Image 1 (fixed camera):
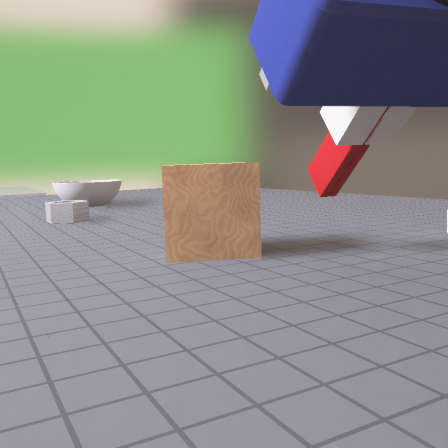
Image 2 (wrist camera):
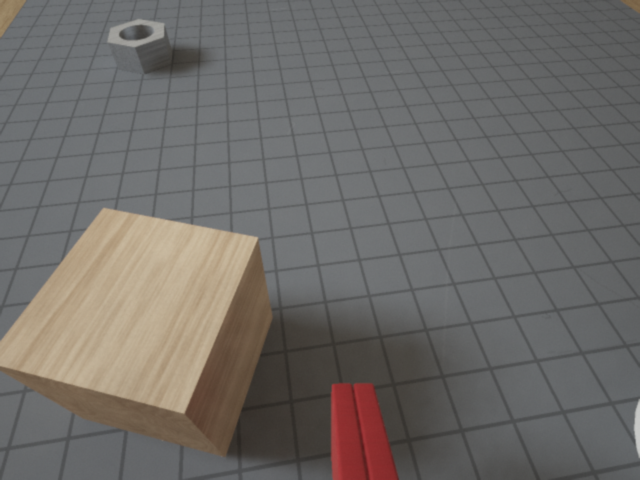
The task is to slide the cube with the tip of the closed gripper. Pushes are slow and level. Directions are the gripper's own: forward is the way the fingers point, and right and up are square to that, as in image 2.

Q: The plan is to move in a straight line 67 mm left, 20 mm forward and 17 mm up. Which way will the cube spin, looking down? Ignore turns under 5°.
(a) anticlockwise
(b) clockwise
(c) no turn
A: b

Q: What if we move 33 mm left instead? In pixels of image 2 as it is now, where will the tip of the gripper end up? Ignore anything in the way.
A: [229, 418]

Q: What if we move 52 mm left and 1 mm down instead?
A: [162, 423]

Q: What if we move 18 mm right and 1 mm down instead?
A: [417, 420]

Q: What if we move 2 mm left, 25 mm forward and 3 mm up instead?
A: [338, 363]

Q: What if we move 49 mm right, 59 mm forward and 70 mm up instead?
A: [468, 157]
